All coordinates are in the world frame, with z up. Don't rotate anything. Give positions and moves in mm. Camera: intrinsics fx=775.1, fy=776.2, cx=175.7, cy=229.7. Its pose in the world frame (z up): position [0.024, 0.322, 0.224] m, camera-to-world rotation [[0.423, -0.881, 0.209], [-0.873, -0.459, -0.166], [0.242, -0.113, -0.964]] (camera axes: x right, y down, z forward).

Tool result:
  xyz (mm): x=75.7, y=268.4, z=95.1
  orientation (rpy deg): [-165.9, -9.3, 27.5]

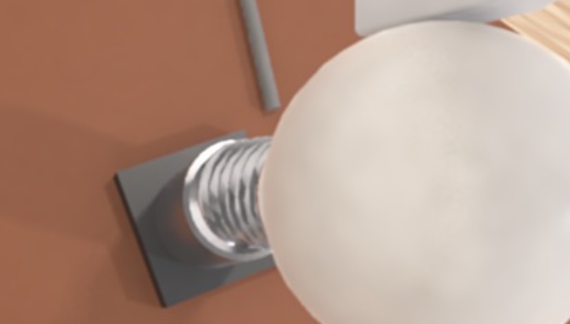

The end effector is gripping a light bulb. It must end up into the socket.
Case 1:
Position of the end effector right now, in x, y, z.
x=75.7, y=268.4, z=95.1
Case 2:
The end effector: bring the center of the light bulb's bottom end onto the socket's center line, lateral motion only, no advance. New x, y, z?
x=77.7, y=265.0, z=95.1
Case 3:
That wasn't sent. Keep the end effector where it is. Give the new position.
x=75.7, y=268.4, z=95.1
